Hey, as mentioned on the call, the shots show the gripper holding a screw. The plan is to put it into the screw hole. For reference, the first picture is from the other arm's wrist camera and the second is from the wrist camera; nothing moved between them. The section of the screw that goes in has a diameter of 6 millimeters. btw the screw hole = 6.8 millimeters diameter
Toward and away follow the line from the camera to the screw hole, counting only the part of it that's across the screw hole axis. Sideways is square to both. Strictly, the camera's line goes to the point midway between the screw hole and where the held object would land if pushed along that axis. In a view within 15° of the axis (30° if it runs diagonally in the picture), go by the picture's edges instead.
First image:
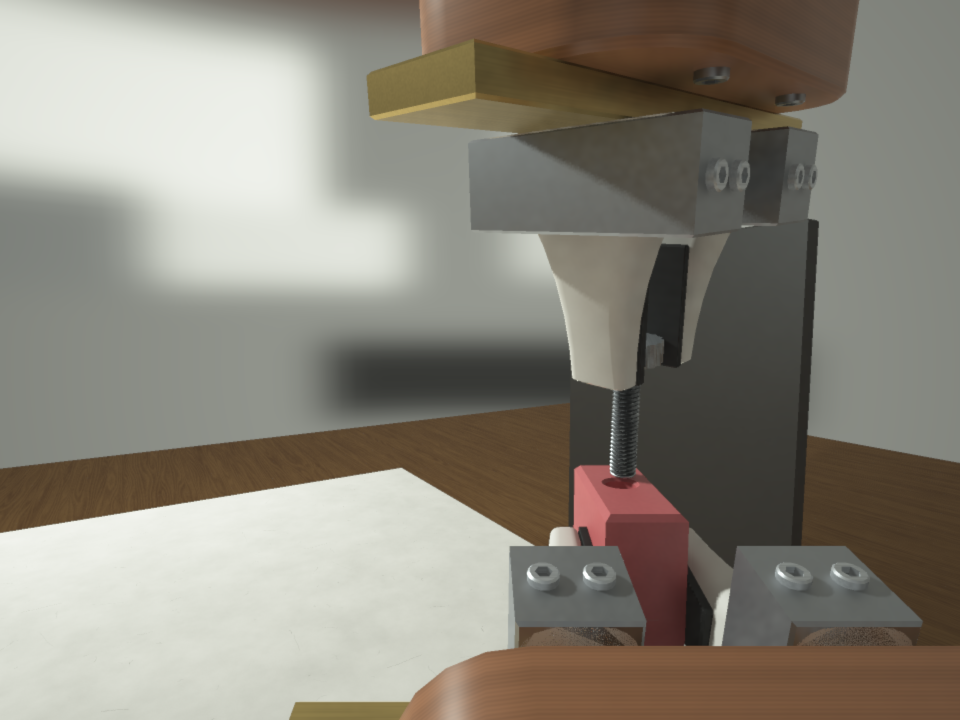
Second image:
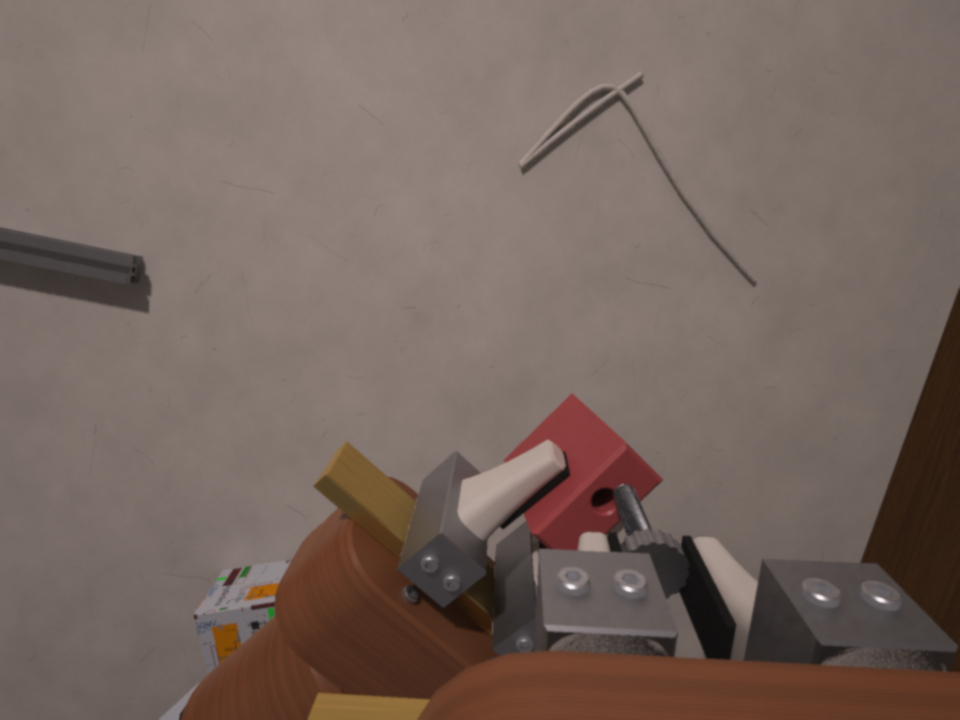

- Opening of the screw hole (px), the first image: (620, 483)
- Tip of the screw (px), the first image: (622, 472)
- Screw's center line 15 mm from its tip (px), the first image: (625, 411)
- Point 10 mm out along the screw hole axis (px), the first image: (621, 438)
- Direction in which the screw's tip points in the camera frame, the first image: [0.03, 0.96, 0.27]
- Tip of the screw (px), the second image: (624, 493)
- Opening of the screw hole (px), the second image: (604, 501)
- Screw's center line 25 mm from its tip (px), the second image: (646, 552)
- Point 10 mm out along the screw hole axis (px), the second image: (617, 519)
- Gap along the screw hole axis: 0.7 mm
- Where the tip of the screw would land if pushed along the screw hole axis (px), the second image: (623, 492)
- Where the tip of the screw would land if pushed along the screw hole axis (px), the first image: (622, 476)
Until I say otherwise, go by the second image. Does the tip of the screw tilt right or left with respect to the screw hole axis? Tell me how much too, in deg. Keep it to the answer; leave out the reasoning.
Right, 11 degrees
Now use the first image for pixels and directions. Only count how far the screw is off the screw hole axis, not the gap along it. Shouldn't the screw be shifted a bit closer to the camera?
Yes
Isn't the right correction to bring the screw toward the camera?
Yes
